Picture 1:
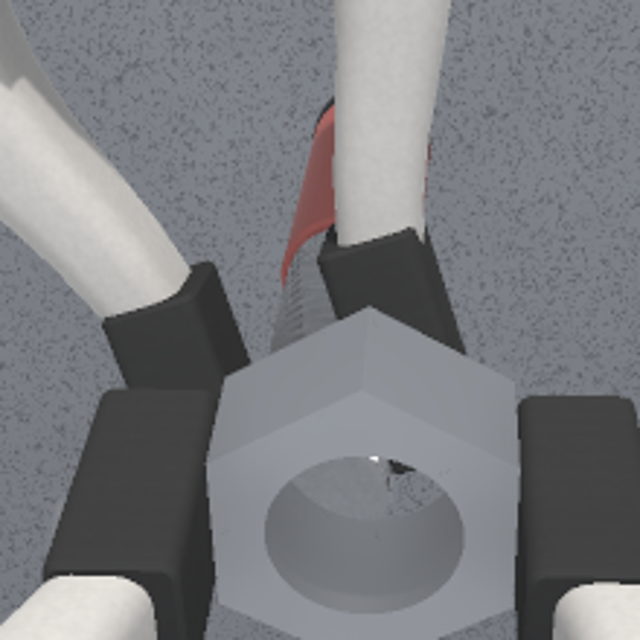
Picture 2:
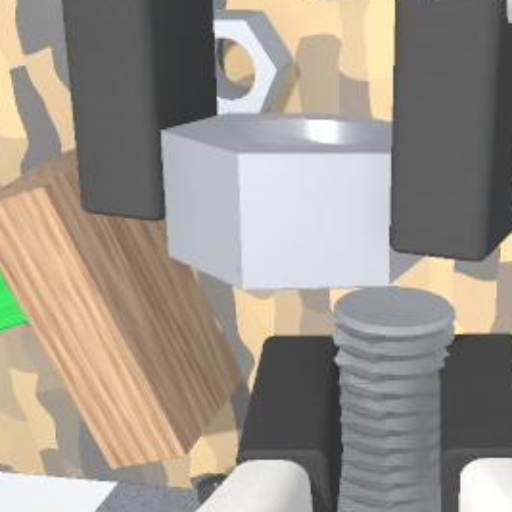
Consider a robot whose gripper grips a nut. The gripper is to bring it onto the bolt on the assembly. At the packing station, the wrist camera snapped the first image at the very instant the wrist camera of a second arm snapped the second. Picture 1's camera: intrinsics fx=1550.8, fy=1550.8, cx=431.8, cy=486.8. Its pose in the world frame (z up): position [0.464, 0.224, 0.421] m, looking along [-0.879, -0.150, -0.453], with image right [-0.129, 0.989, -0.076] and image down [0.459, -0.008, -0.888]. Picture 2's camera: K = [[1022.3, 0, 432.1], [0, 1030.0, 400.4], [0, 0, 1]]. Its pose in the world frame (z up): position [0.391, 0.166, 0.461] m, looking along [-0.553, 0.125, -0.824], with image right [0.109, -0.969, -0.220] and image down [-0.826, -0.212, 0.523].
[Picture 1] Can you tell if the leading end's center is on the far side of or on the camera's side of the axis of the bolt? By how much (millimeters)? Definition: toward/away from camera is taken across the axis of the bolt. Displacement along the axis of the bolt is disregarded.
camera's side, 13 mm
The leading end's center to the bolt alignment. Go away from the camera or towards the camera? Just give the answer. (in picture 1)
away
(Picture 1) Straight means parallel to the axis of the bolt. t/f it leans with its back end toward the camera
false
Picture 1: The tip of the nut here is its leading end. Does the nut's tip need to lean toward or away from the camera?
It needs to lean away from the camera.
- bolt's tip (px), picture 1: (312, 500)
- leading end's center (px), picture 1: (371, 446)
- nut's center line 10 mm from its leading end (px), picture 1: (366, 512)
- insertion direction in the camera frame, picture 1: [0.03, -0.56, 0.83]
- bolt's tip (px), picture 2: (394, 305)
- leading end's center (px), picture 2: (304, 255)
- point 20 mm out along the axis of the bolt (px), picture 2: (400, 143)
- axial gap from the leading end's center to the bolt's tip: 9 mm
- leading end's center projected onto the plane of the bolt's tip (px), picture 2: (304, 331)
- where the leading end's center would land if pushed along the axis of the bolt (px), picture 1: (377, 394)
